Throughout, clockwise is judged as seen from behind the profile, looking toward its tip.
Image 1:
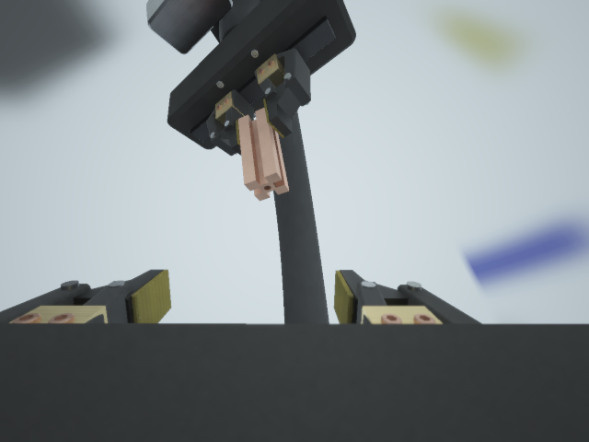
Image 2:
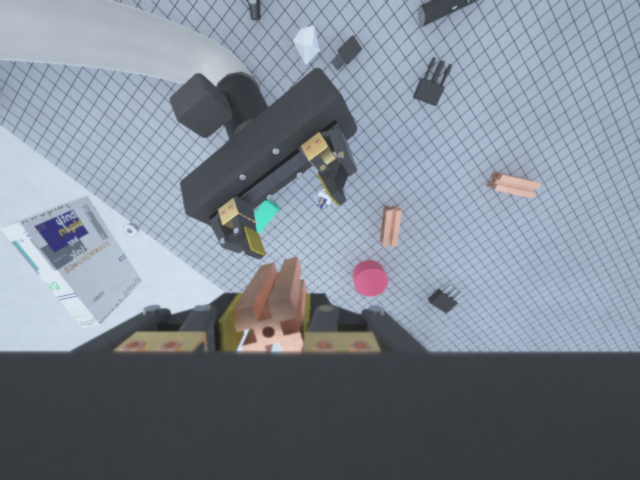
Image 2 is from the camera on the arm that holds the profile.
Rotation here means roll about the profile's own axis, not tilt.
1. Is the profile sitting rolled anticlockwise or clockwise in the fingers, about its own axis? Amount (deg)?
anticlockwise, 15 deg

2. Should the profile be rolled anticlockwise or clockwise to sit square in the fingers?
clockwise

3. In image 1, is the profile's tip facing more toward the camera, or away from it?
toward
